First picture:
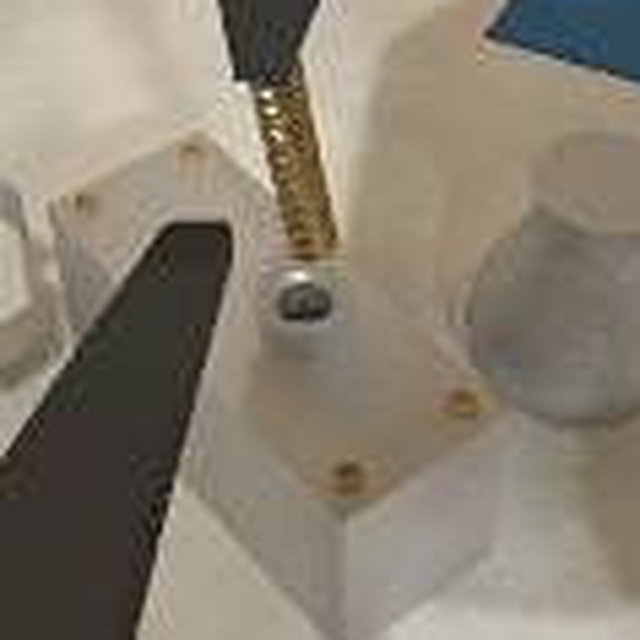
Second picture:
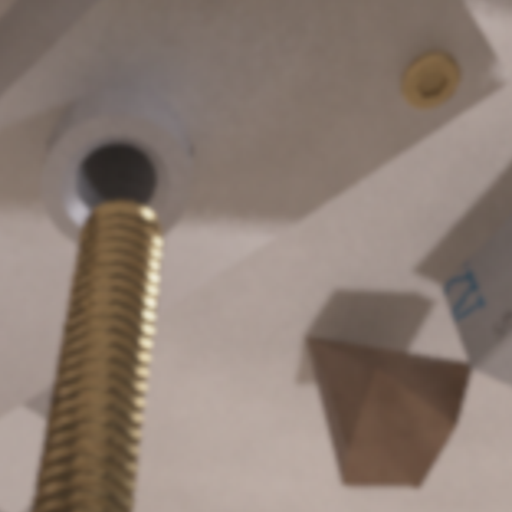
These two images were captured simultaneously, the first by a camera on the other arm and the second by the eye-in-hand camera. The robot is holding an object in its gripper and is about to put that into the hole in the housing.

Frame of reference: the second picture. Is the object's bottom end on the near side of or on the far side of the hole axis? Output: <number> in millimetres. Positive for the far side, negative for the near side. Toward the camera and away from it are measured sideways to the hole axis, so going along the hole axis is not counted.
-1.8

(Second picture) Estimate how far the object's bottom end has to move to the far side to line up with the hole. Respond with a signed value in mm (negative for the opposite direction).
+1.8
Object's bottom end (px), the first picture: (314, 249)
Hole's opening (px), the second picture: (115, 188)
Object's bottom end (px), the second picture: (121, 232)

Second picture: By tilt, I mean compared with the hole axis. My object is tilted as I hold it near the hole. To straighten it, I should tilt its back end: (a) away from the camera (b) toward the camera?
b
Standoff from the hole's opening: 11.7 mm
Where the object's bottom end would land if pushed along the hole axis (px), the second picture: (126, 172)
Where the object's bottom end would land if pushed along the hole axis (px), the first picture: (314, 302)
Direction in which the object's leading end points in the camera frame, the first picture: [0.07, 0.78, 0.62]
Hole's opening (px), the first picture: (304, 296)
